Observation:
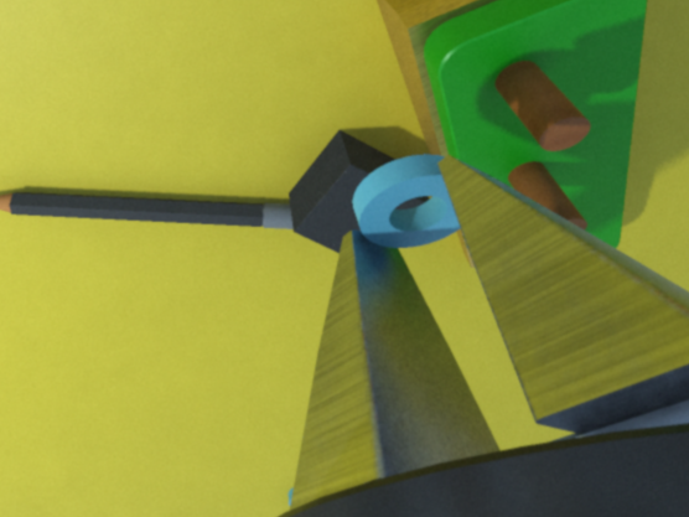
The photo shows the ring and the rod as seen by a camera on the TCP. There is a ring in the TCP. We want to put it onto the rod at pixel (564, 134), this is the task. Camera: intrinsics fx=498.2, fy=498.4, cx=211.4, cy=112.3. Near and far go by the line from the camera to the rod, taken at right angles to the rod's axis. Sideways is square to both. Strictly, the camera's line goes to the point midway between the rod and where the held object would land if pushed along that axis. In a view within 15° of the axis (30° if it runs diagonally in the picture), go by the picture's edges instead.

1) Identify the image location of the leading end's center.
(408, 192)

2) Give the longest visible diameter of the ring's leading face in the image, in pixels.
117 px

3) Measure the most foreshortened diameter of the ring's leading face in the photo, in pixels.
67 px

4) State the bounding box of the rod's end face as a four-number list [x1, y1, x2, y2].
[539, 117, 590, 150]

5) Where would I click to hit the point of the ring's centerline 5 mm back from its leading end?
(417, 212)

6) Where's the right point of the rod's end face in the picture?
(589, 122)

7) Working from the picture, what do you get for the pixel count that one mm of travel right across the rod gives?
5.1

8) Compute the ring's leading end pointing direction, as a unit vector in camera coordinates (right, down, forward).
[-0.04, -0.66, 0.75]

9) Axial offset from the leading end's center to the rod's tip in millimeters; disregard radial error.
12.8 mm

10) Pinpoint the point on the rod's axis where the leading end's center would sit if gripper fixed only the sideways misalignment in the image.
(601, 177)

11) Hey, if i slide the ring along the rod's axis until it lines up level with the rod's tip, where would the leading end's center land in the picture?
(388, 148)

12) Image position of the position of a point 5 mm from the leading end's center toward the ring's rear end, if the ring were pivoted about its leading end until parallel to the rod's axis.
(417, 212)
